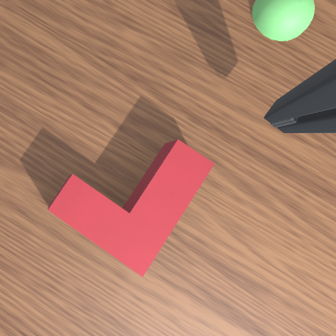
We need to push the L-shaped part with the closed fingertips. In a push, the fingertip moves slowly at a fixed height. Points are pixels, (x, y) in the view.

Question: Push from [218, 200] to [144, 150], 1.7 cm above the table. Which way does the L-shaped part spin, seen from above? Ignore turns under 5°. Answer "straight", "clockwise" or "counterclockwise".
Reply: counterclockwise
